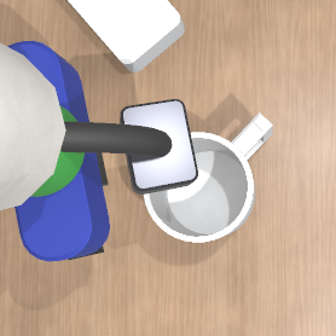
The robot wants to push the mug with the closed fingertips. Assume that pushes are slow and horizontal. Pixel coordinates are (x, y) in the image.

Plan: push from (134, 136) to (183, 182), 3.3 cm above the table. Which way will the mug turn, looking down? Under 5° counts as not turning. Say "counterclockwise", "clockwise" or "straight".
counterclockwise
